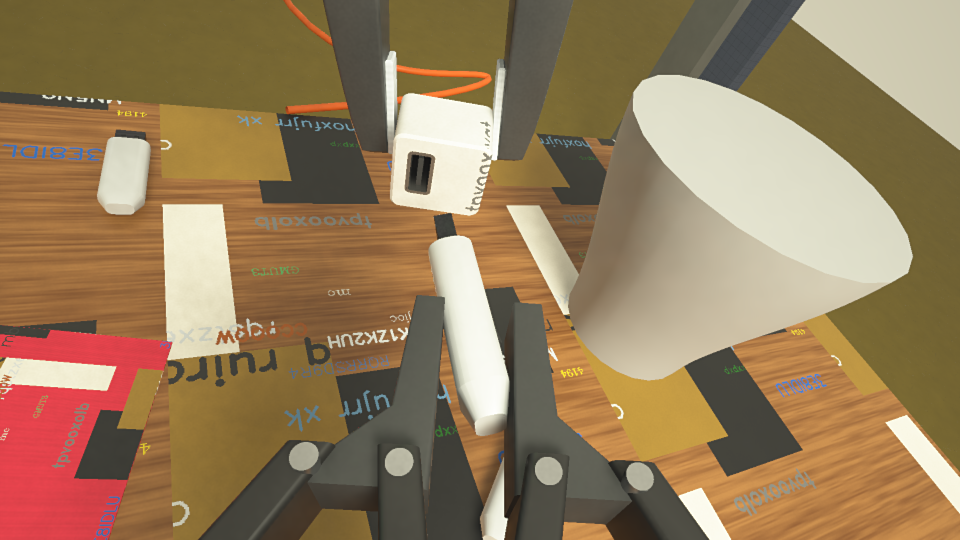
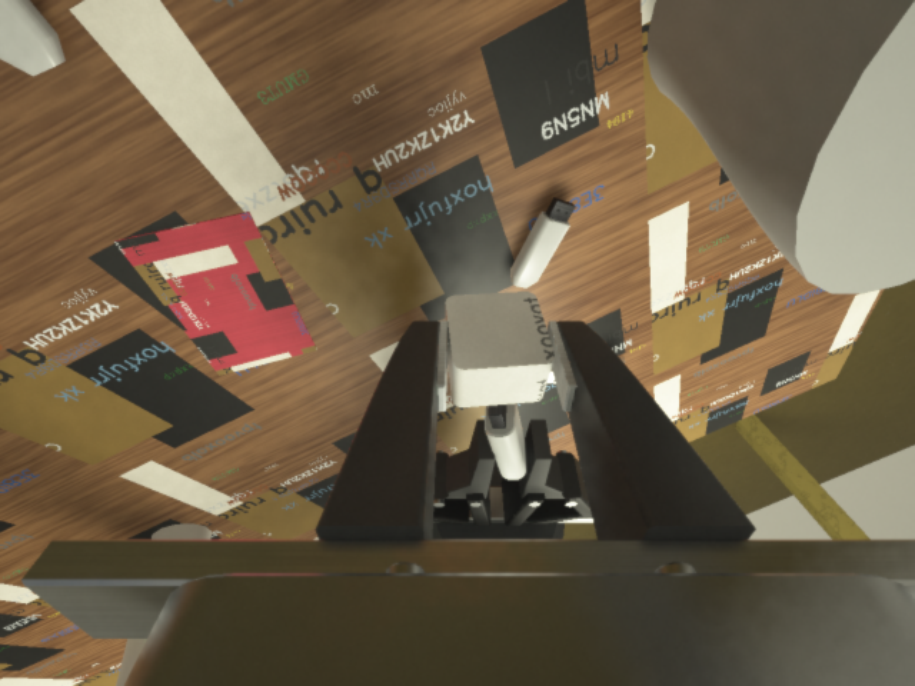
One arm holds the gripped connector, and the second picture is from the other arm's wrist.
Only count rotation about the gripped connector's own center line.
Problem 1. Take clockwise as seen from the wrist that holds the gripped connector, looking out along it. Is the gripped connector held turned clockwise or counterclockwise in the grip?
Counterclockwise

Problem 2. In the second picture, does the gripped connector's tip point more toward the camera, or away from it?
Toward
